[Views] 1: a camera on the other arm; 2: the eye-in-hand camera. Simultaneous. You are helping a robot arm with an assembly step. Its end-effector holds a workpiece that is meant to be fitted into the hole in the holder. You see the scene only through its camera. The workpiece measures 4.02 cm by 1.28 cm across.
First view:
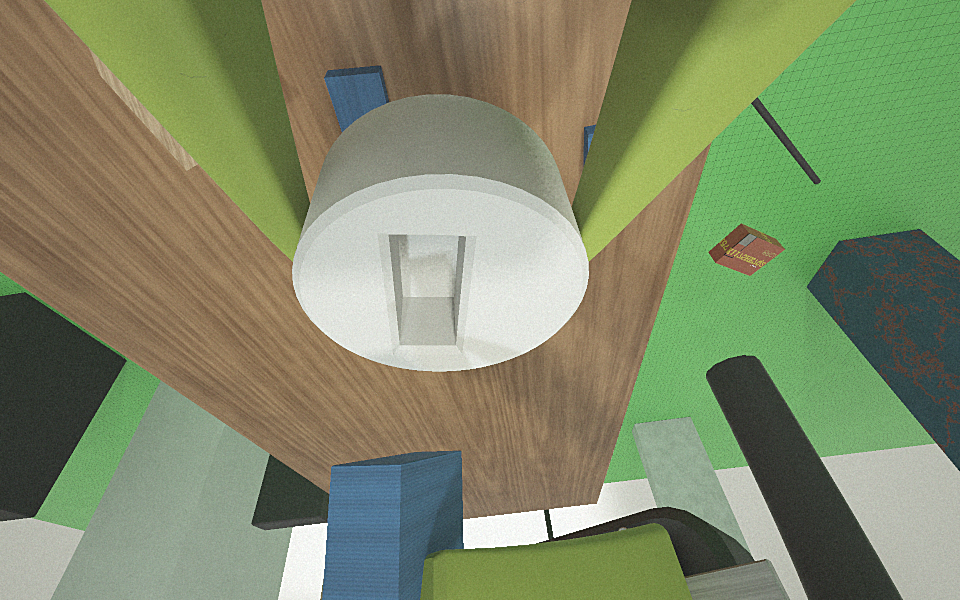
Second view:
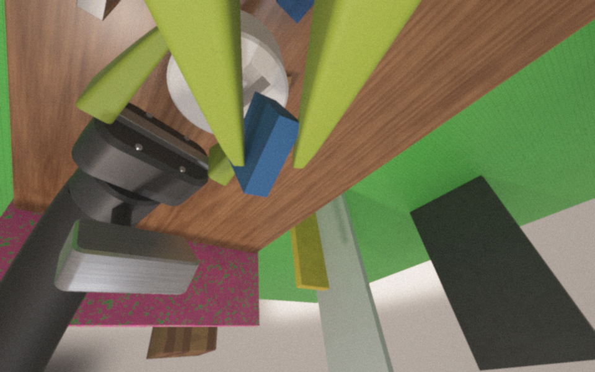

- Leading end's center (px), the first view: (409, 456)
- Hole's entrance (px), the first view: (427, 305)
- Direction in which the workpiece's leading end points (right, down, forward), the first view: [-0.04, -0.95, 0.31]
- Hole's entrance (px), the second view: (237, 98)
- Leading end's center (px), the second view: (251, 129)
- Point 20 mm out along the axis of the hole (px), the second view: (237, 117)
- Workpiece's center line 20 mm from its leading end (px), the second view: (262, 145)
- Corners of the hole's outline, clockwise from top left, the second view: (204, 110), (251, 66), (271, 85), (224, 125)
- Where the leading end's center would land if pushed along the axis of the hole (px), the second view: (249, 94)
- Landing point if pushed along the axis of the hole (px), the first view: (414, 323)
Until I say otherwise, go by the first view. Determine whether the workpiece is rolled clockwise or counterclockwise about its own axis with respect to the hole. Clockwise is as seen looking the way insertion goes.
Counterclockwise
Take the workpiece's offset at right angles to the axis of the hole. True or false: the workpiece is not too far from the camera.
False
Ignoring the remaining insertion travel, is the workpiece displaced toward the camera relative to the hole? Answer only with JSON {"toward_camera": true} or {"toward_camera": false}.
{"toward_camera": false}
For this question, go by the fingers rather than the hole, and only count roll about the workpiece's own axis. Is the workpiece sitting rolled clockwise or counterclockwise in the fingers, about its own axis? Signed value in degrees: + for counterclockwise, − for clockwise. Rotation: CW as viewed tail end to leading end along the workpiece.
-23
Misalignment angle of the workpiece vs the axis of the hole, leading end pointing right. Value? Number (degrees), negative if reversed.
-1
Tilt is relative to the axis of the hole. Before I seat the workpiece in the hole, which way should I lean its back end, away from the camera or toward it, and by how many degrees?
Toward the camera, by 21 degrees.
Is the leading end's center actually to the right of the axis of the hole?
No
